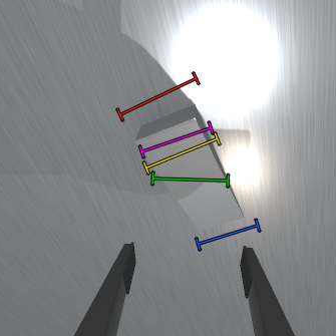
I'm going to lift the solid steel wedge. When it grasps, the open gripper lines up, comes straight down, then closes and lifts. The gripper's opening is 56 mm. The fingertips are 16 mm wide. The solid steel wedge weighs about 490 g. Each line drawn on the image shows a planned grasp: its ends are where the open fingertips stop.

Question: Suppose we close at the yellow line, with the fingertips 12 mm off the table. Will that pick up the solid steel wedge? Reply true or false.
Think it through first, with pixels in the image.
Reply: Open fingertips: (146, 167) and (217, 138)
Way in: clear.
The fingers overlap it by 9 mm from their tips.
Width at the pads: 42 mm
Once gripped, the pads press on it head-on.
Weight: about 490 g
Center of mass: (190, 166), 15 mm horizontally from the middle of where it's gripped
The pads can hold that.
Answer: true
